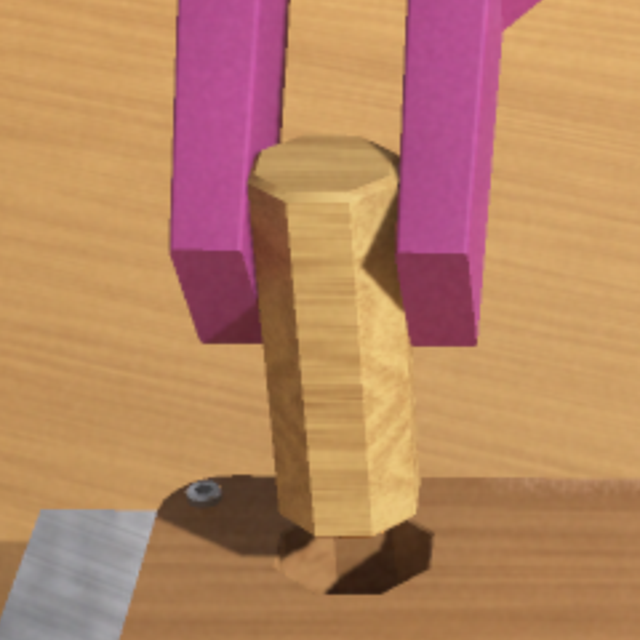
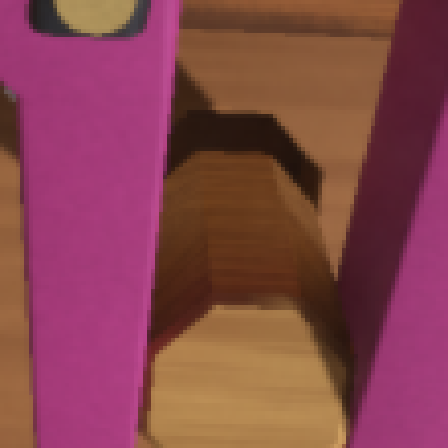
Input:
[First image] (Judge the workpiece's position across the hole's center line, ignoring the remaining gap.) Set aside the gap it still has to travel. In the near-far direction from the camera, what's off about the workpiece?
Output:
It's too near the camera.
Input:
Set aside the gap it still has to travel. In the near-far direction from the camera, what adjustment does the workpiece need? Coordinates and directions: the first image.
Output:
Move it farther from the camera.
